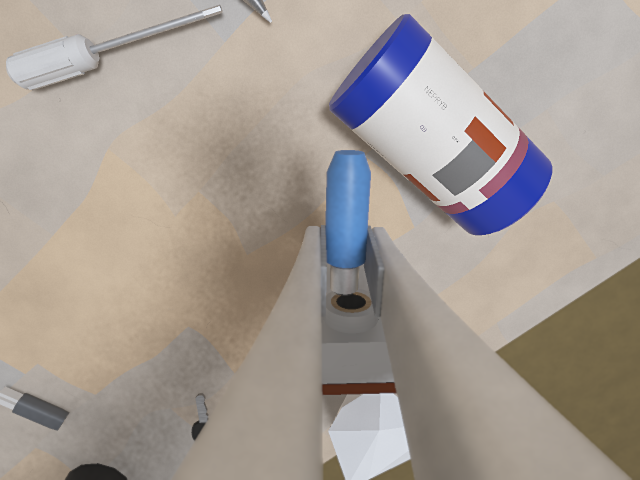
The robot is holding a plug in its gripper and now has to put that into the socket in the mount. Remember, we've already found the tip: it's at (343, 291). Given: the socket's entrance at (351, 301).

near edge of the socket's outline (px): (351, 309)
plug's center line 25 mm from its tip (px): (346, 232)
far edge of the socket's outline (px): (351, 294)
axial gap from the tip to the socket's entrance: 3.3 mm
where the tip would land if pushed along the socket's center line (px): (343, 298)
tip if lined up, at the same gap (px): (351, 294)
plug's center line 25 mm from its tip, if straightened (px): (344, 232)
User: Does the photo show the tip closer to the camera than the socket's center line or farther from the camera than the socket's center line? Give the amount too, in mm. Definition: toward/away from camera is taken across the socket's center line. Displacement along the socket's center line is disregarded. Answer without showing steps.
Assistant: 2.4 mm farther
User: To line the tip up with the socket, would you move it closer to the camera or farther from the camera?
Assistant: closer
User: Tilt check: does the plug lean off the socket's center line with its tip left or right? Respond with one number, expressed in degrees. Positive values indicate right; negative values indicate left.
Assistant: -1
